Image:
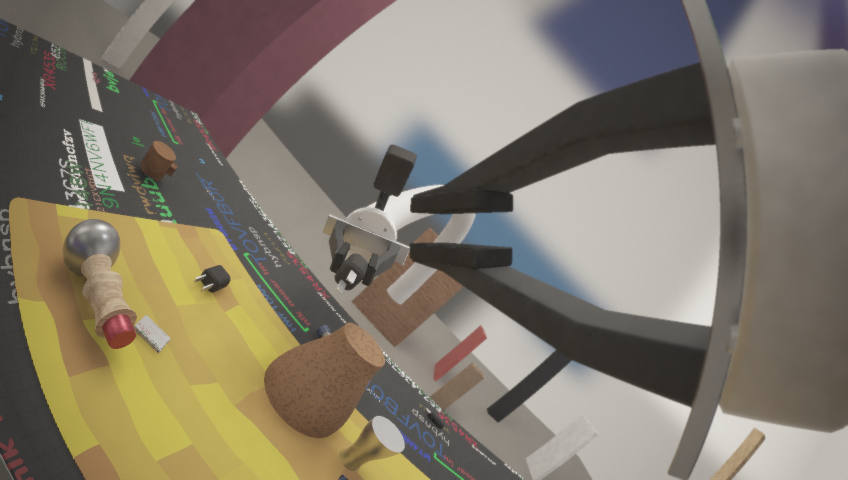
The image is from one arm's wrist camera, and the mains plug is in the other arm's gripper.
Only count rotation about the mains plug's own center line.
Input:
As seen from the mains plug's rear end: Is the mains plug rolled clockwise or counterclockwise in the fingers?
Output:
Counterclockwise
